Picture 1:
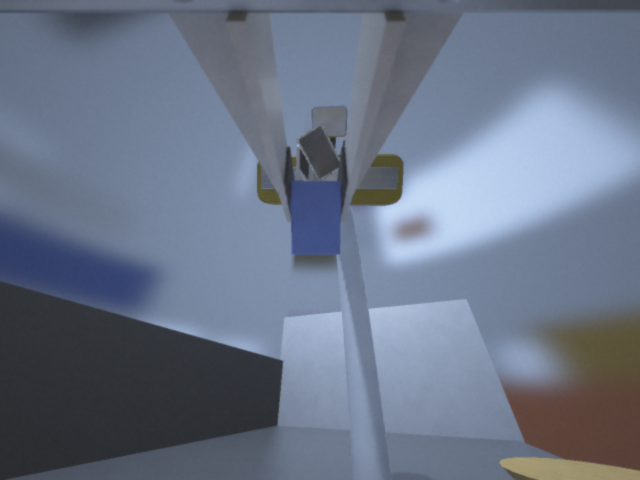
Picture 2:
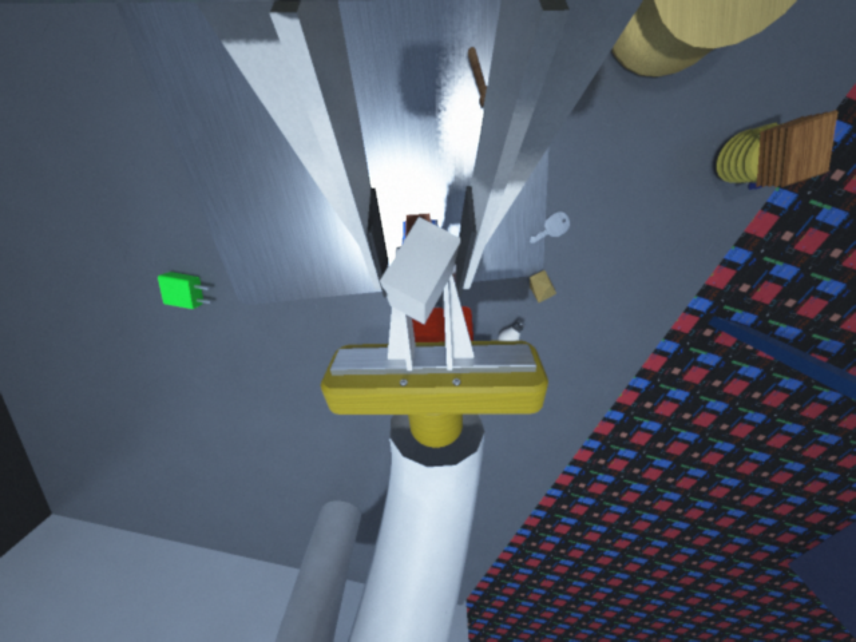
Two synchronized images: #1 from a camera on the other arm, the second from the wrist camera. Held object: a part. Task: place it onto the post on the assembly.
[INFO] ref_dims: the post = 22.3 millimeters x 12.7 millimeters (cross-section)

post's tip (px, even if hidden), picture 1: (315, 211)
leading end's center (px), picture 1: (320, 153)
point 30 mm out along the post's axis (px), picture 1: (315, 208)
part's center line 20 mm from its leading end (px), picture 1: (322, 155)
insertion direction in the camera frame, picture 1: [0.00, 0.20, -0.98]
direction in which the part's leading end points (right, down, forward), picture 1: [-0.10, 0.29, -0.95]
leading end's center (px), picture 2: (422, 289)
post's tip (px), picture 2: (417, 232)
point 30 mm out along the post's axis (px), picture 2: (409, 187)
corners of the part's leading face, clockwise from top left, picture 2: (419, 257), (452, 273), (424, 324), (390, 306)
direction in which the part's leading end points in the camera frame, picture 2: [0.00, 0.21, 0.98]
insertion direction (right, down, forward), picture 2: [0.10, 0.30, 0.95]
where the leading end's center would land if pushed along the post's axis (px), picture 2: (422, 293)
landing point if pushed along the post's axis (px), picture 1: (320, 151)
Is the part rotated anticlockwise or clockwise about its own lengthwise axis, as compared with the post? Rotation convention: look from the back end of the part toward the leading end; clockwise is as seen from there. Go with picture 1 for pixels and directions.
clockwise
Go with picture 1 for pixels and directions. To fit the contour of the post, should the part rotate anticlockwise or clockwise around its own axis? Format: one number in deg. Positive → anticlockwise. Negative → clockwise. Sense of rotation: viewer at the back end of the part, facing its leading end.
29
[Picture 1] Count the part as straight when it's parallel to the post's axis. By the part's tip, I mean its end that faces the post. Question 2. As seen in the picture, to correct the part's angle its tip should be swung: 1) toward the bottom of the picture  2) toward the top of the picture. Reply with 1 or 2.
2
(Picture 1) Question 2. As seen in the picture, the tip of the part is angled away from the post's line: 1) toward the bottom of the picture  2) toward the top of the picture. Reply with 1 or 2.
1
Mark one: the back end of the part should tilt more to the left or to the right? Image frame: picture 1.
left
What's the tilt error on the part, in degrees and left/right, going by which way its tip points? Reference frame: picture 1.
5° left
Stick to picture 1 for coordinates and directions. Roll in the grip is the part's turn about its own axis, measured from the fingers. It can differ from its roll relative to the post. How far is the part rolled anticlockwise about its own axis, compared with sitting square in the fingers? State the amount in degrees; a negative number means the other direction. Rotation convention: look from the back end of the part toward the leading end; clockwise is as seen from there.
-29
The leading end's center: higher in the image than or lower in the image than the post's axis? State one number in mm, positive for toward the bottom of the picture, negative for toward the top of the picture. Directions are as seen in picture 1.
-32
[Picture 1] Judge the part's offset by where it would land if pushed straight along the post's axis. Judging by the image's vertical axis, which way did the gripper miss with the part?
Up
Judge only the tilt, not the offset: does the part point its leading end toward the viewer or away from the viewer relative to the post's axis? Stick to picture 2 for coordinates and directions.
away
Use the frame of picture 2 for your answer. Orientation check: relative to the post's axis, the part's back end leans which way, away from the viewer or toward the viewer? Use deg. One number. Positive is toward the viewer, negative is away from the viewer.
6
